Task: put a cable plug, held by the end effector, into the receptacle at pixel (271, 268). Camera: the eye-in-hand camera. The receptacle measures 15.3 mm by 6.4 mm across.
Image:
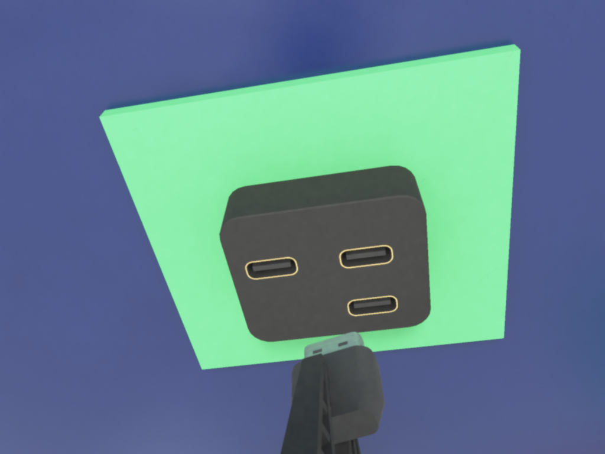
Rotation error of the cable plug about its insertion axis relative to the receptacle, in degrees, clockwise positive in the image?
-13
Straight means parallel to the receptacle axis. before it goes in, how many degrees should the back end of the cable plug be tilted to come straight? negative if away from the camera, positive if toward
-2°
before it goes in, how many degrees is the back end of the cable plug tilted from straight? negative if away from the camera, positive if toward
+2°
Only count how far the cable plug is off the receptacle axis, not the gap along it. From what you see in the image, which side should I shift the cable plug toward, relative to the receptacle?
The left
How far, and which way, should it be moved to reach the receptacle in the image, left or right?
17.8 mm left
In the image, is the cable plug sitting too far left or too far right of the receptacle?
Right
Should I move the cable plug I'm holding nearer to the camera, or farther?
I should move it farther.
